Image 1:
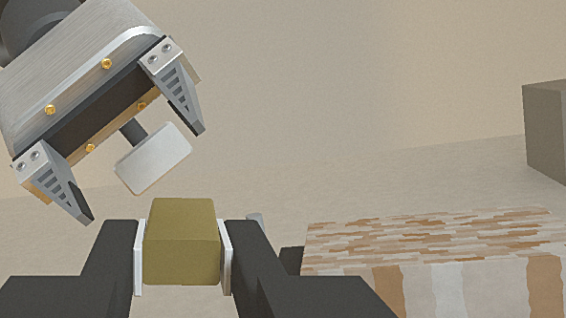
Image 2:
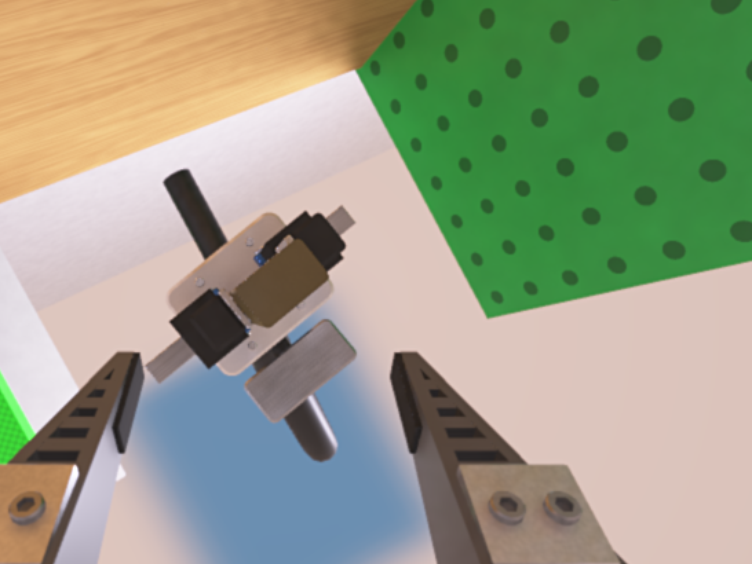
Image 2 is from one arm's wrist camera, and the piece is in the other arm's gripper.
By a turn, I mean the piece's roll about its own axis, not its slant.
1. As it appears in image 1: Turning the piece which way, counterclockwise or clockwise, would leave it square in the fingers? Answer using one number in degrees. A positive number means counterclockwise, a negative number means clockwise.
0
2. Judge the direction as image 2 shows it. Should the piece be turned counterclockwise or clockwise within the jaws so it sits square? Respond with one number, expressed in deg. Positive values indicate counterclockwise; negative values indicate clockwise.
0
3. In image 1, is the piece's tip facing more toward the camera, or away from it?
Away
